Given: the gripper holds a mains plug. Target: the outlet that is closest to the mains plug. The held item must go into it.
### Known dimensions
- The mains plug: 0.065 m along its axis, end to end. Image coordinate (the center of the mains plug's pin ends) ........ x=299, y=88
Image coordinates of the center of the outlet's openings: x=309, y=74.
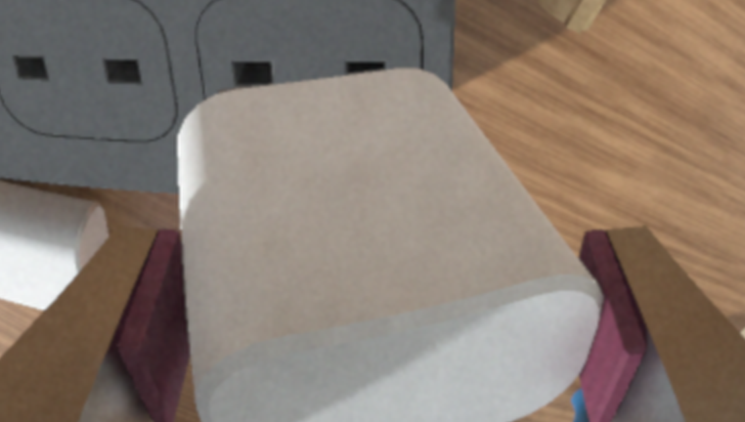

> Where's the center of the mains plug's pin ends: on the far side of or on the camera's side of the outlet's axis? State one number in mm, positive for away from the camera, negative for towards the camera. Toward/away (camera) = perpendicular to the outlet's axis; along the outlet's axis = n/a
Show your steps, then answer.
Tip at x=299, y=88, outlet at x=309, y=74
Gap along the axis ≈ 11.3 mm
Pushed straight in, it lands at x=306, y=58
Its miss has a component of 14.7 px towards the camera
Scale that way ≈ 4.54 px/mm
Offset = 14.7 / 4.54 = 3.2 mm
So: -3.2
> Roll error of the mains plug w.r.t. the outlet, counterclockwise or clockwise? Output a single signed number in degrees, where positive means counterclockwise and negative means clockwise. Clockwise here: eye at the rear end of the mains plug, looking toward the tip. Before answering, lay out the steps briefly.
Across its tip, its midline runs from x=219, y=98 to x=377, y=78
Matched to the outlet, that would run from x=219, y=99 to x=377, y=77
So it's rolled about 1° clockwise
So: -1
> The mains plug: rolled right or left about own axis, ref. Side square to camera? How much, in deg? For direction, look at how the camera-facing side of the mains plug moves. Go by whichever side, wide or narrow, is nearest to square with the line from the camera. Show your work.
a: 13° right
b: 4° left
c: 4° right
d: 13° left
Across its tip, its midline runs from x=219, y=98 to x=377, y=78
Square to the camera, that would run from x=223, y=113 to x=375, y=62
So it's rolled about 13° right
So: a
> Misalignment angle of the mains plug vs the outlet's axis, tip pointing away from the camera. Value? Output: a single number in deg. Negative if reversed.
4
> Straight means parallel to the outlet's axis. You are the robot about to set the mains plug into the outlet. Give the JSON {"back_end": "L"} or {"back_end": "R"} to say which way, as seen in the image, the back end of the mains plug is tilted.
{"back_end": "R"}
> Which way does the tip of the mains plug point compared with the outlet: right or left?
Left
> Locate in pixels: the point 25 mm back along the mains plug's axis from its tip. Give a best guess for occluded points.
x=329, y=173
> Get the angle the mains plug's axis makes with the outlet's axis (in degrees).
16
